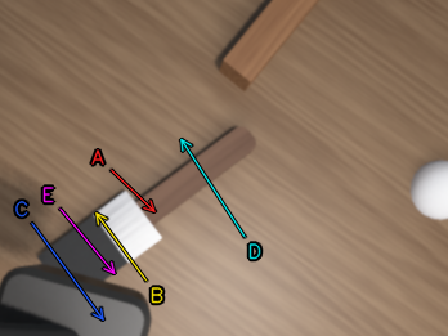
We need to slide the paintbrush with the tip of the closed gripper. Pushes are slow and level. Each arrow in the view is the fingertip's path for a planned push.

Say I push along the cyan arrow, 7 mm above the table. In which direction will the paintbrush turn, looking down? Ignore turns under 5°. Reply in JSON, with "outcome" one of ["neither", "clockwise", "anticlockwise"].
{"outcome": "anticlockwise"}
